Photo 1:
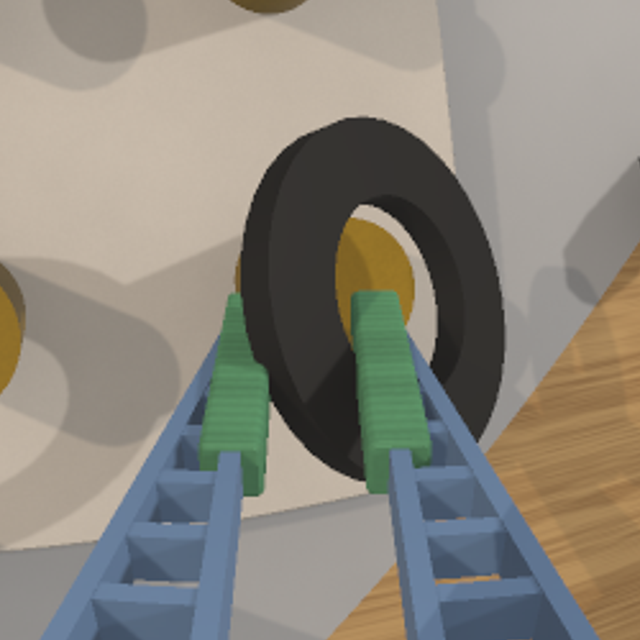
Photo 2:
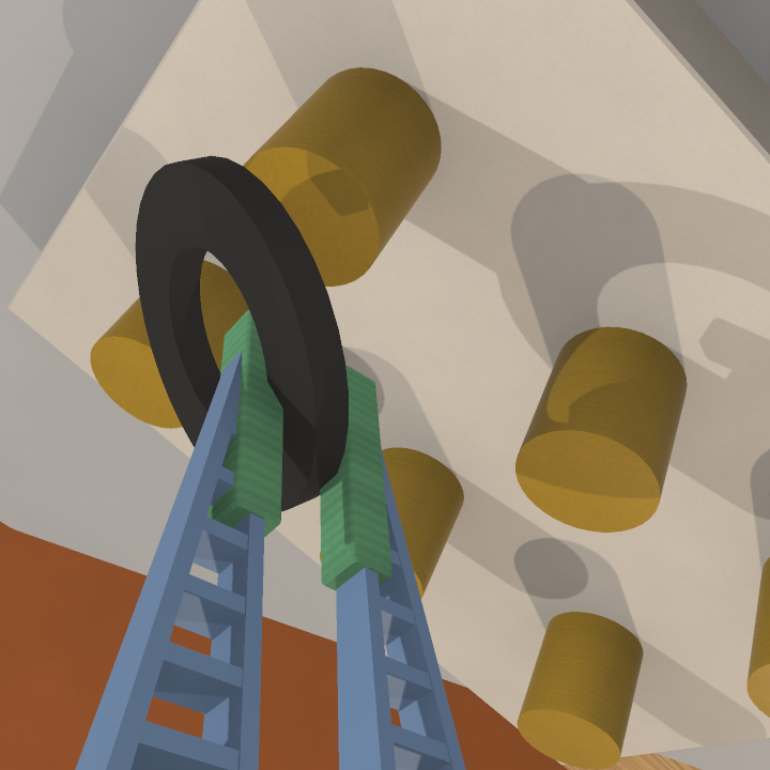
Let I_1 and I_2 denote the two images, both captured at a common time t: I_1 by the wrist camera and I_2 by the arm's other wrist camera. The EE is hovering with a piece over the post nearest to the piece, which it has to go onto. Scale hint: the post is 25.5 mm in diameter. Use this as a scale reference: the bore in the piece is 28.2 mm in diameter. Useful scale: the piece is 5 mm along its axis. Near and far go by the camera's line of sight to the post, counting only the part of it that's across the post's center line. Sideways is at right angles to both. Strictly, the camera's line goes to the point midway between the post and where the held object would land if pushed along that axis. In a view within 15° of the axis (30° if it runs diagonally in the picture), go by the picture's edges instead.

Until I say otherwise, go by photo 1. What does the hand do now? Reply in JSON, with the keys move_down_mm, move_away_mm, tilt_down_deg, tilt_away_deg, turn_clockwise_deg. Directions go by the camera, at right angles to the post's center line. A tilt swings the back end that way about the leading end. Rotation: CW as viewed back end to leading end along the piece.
{"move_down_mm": -0.1, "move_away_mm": 4.4, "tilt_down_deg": 21, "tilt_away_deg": -25, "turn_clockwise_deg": 0}
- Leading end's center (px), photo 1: (376, 301)
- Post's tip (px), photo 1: (346, 292)
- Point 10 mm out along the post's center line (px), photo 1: (367, 298)
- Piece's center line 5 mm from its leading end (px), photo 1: (405, 295)
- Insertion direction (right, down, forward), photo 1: [-0.30, 0.09, 0.95]
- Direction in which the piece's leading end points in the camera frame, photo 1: [-0.71, 0.30, 0.64]
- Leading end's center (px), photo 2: (247, 334)
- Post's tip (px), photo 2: (305, 220)
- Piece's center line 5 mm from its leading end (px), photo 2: (216, 344)
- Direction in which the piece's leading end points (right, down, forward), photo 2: [0.79, -0.29, 0.54]
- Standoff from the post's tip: 24.1 mm
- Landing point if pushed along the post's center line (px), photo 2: (318, 243)
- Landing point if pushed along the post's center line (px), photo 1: (321, 286)

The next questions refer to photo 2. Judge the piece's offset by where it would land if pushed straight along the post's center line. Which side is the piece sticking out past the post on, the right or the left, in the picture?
right
